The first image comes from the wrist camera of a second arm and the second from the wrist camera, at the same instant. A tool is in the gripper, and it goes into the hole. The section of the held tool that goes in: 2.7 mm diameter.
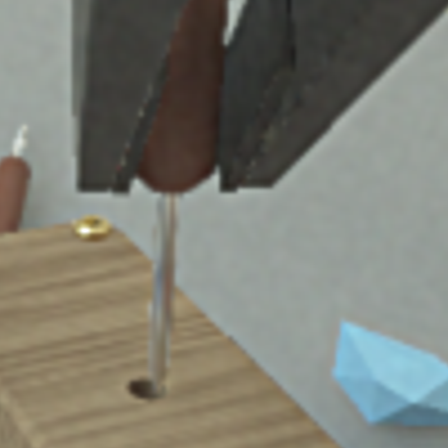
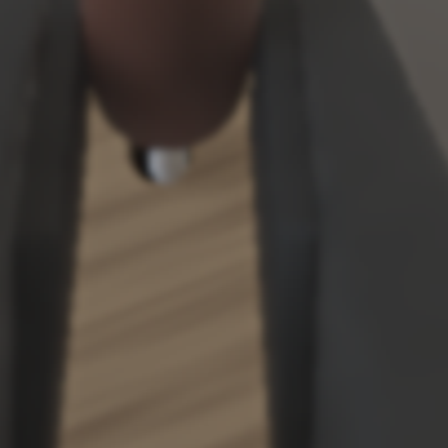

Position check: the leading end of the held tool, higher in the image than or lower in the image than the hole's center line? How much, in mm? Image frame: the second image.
Lower, 2.3 mm
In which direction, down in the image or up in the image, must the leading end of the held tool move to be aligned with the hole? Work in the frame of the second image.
Up
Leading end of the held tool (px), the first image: [156, 394]
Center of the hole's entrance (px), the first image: [147, 388]
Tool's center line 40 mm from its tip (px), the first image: [175, 93]
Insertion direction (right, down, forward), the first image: [-0.02, 0.82, 0.58]
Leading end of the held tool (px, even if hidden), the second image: [168, 177]
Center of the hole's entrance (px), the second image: [159, 149]
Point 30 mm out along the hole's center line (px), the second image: [162, 42]
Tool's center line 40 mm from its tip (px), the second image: [171, 29]
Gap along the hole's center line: 0.5 mm
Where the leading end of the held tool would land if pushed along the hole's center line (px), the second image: [168, 179]
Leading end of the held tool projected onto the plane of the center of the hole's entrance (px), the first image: [156, 398]
